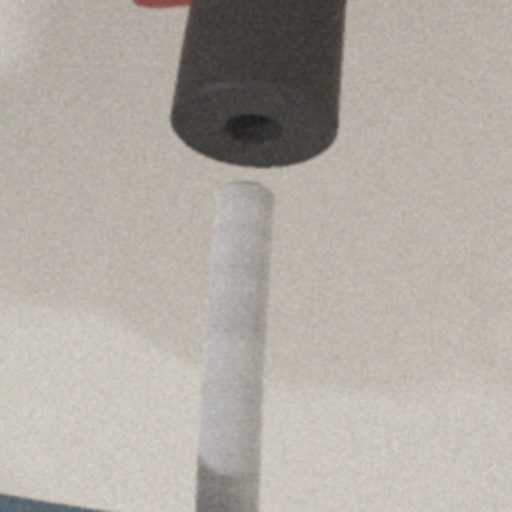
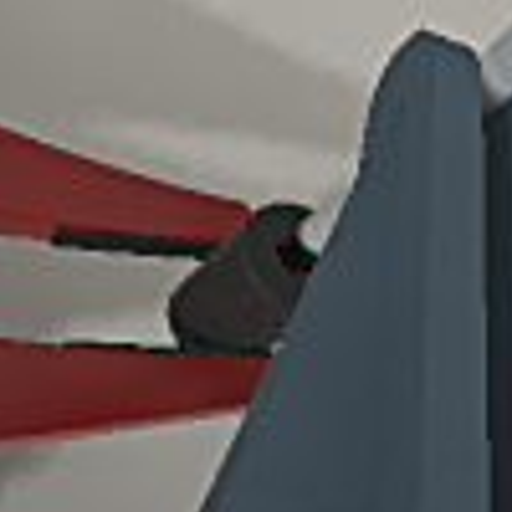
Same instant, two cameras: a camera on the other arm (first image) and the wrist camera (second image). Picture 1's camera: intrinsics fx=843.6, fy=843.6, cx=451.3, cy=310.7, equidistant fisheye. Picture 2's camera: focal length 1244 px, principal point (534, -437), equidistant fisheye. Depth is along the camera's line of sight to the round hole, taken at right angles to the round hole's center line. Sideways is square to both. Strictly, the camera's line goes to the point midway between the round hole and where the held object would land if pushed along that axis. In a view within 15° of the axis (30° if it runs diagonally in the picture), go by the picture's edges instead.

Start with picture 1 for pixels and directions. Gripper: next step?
It's lined up and straight, so push it straight in.
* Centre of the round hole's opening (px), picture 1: (253, 131)
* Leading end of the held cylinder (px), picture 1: (247, 191)
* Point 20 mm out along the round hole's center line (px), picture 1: (234, 354)
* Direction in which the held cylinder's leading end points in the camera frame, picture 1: [-0.01, -0.95, 0.31]
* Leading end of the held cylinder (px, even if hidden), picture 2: (317, 237)
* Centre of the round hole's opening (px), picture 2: (297, 254)
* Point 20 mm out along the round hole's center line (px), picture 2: (370, 190)
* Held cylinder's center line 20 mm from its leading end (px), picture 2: (394, 169)
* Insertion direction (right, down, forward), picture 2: [-0.53, 0.73, 0.43]
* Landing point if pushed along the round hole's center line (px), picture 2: (297, 254)
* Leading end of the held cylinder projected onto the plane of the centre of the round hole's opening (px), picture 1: (253, 131)
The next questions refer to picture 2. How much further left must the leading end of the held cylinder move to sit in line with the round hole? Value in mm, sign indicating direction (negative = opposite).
0.0
